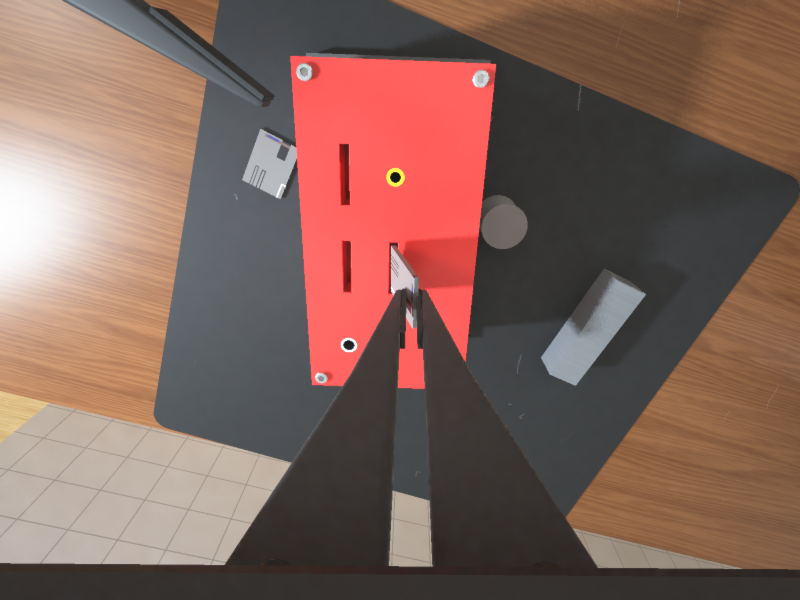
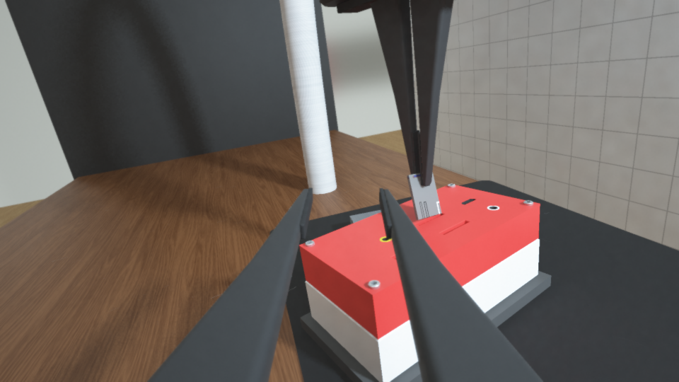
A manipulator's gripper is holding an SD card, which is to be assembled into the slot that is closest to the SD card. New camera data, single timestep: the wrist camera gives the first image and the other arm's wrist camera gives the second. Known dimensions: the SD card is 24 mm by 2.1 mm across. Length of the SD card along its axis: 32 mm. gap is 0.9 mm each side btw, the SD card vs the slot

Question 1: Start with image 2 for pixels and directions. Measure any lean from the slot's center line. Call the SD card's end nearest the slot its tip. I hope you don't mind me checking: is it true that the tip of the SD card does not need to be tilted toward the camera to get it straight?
Yes
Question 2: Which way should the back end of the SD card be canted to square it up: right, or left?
It should be canted right.
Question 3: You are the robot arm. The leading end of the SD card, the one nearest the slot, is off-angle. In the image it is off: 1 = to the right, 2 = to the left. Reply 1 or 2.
1
